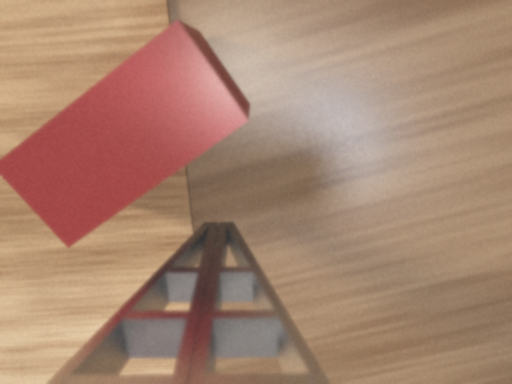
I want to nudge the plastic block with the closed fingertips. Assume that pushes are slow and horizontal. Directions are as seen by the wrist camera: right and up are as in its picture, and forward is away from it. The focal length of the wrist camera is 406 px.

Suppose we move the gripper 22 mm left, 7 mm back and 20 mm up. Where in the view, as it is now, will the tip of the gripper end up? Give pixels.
[129, 153]

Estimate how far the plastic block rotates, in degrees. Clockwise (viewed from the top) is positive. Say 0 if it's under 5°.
29
